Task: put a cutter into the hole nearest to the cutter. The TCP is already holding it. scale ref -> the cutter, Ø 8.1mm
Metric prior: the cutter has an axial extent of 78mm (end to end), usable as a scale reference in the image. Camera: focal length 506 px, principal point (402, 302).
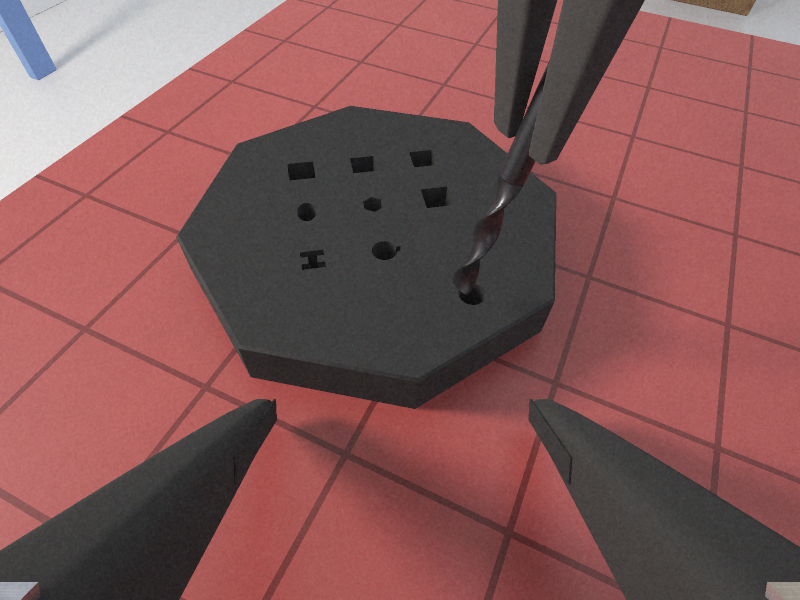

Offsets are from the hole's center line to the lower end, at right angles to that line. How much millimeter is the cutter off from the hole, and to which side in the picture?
4.5 mm to the left

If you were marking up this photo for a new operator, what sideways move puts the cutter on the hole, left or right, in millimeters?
Right, 4.5 mm

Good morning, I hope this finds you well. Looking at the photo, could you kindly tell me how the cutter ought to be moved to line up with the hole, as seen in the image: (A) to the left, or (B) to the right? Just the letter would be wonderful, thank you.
B

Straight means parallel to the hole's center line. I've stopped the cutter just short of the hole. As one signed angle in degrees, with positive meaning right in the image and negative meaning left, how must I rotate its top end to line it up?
-11°

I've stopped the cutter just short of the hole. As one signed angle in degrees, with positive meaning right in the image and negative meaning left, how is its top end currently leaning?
11°

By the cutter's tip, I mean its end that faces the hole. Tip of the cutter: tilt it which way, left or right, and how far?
11° to the right

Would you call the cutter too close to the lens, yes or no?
Yes

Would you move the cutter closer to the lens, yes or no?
No

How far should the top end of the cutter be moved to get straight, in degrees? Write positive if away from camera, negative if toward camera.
-12°
